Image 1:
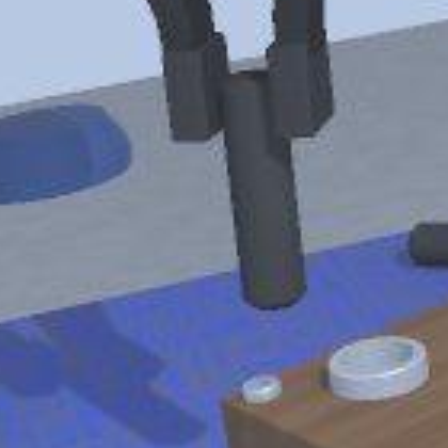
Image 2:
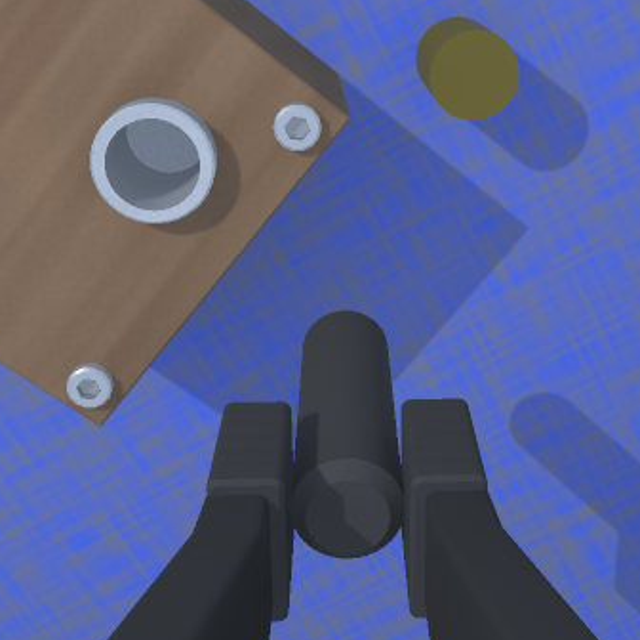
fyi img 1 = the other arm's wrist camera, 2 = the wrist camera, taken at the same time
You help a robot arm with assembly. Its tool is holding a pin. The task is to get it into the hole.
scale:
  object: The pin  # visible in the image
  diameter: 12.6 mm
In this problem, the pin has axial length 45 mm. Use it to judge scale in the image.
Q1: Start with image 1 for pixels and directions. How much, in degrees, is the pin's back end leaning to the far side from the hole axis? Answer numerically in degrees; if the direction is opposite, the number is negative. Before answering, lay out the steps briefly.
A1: If it were straight, the pin would be seen about 70° from end-on
It's seen about 69° from end-on
Its back end leans 70 - 69 = 1° to the near side, so its tip points to the far side
Final answer: -1
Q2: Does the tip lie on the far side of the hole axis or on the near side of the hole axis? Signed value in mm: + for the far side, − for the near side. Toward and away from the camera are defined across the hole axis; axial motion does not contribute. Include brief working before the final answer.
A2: Image 1: tip at [275, 301], hole at [376, 355]
Image 2: tip at [345, 345], hole at [152, 165]
Let g be the gap along the axis, d the offset away from image 1's camera, and s the offset to the right in image 1
s ≈ -16.6 mm
In image 1 it looks 13.2 mm out along the axis: 0.93 g + 0.37 d + 0.01 s = 13.2
In image 2 it looks 36.7 mm across the axis (right is positive): 0.72 d - 0.69 s = 36.7
Solving: g = 0.4 mm, d = 35.1 mm
Final answer: 35.1
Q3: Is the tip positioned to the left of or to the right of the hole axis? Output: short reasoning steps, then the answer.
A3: Tip at [275, 301], hole at [376, 355]
Gap along the axis ≈ 0.4 mm
Pushed straight in, it lands at [276, 303]
Its miss has a component of 90.5 px left
Scale that way ≈ 5.45 px/mm
Offset = 90.5 / 5.45 = 16.6 mm
Final answer: Left
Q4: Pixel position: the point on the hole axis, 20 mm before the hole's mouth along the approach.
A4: [359, 246]
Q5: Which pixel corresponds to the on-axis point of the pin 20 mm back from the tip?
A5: [264, 203]
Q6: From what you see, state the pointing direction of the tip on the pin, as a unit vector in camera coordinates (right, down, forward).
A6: [0.10, 0.98, 0.18]
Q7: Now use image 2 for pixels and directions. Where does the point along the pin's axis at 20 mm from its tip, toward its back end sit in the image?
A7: [346, 408]
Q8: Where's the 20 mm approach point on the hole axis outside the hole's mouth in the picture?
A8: [132, 206]
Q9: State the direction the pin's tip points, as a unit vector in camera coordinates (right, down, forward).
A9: [-0.02, -0.31, 0.95]
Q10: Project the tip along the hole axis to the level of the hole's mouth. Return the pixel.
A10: [345, 344]
